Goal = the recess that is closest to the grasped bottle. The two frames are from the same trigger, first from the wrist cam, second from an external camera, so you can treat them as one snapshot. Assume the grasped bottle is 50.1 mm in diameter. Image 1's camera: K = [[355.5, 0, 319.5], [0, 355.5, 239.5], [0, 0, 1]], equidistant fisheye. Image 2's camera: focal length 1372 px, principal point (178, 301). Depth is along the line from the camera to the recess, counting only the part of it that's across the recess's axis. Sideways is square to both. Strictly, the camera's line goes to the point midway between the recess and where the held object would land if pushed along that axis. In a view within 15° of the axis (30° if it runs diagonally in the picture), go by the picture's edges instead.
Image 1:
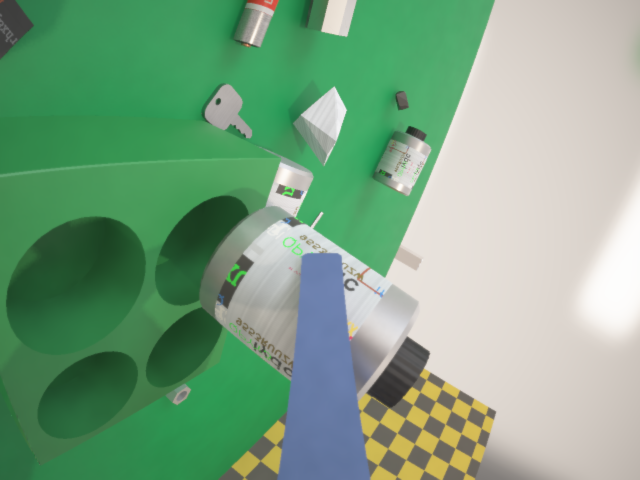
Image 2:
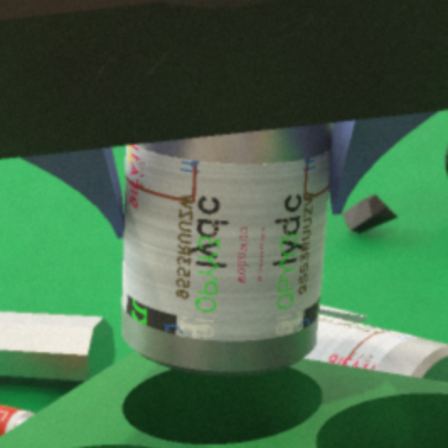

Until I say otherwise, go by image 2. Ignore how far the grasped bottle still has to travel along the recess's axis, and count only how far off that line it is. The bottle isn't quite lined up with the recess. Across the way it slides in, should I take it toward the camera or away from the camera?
toward
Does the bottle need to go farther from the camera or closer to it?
Closer to the camera, by 7.7 mm.
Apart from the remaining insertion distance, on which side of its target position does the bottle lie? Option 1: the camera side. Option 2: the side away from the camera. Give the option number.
2
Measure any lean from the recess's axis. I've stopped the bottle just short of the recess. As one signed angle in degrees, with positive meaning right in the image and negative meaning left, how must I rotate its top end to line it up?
-7°
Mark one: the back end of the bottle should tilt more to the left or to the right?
left
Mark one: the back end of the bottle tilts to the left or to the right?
right
